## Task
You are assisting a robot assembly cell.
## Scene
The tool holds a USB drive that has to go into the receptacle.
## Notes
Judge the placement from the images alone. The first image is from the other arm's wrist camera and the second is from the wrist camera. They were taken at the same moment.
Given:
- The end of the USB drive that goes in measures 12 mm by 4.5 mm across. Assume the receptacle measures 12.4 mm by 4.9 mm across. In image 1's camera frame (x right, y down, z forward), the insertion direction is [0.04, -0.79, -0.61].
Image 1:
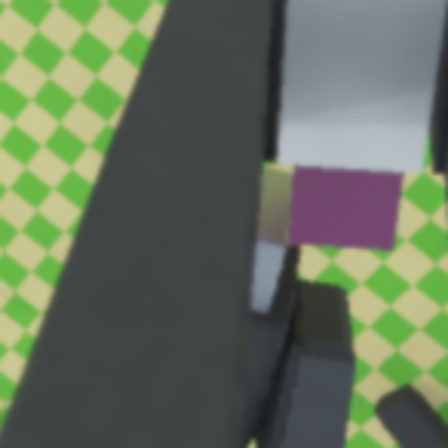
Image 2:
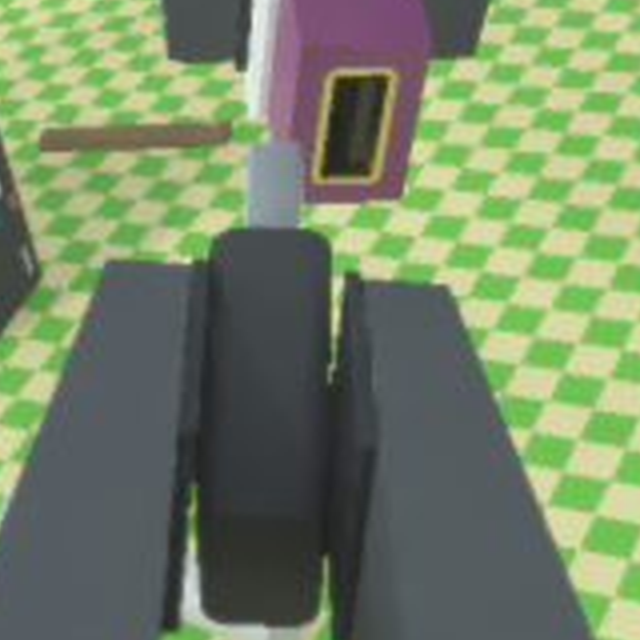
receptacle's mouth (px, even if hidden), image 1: (342, 184)
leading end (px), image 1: (274, 204)
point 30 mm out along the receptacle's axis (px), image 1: (325, 351)
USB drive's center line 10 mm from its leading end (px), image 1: (260, 261)
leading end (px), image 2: (275, 190)
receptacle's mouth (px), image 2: (353, 128)
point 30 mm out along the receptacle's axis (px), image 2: (404, 385)
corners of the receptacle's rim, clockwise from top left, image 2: (334, 75), (390, 74), (371, 177), (319, 178)
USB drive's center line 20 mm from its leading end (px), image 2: (268, 361)
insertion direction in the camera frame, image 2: [-0.06, -0.76, 0.65]
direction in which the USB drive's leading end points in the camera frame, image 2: [0.08, -0.75, 0.65]
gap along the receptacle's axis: 0.0059 m
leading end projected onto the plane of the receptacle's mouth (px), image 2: (268, 144)
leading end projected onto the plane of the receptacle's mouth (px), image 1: (276, 168)
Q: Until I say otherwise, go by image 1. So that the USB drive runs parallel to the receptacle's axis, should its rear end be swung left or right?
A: right
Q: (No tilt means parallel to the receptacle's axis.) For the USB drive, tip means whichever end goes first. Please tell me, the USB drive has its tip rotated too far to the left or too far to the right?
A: Too far to the right.
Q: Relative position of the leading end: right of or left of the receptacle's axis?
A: left
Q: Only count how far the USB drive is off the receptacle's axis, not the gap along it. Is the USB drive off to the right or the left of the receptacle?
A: It's off to the left.
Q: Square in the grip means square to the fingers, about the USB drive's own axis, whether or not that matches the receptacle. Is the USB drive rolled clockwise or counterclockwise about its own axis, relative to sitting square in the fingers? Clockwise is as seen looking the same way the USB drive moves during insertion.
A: counterclockwise
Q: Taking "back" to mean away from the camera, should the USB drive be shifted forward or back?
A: forward
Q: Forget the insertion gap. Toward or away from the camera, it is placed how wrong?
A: Too far away from the camera
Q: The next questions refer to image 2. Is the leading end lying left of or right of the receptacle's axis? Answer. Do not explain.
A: left
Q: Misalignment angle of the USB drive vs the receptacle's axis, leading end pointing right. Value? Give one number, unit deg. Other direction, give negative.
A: +8
